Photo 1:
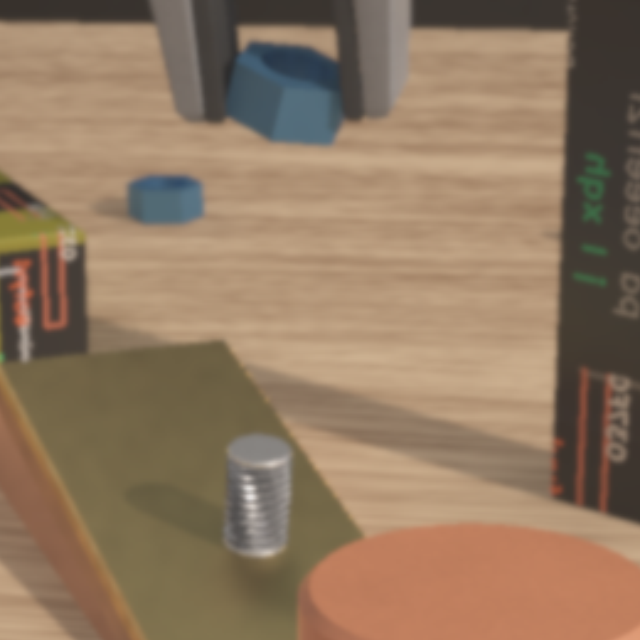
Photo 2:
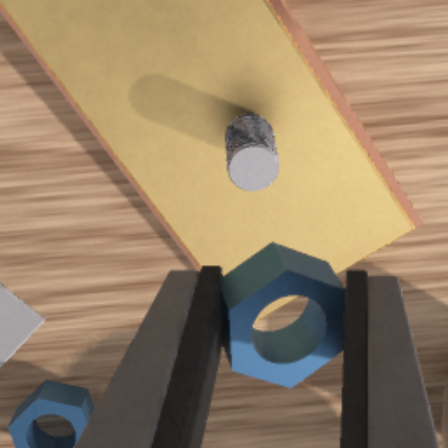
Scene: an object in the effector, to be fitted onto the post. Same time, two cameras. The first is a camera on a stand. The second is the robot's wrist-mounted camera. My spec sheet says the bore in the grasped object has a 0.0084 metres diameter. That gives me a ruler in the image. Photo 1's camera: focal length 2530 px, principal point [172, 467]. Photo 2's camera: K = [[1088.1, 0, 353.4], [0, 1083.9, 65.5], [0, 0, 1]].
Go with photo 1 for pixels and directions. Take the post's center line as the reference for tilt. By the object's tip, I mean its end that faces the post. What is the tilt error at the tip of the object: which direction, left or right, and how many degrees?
Left, 10°

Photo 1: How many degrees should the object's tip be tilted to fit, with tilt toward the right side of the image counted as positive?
10°

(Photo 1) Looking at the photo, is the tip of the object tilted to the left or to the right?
To the left.

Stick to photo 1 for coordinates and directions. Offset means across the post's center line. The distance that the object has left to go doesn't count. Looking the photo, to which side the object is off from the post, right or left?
Right

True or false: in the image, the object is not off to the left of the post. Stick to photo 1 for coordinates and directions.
True

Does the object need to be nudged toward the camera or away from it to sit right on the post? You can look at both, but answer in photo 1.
Toward it

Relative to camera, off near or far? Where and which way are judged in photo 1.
Far
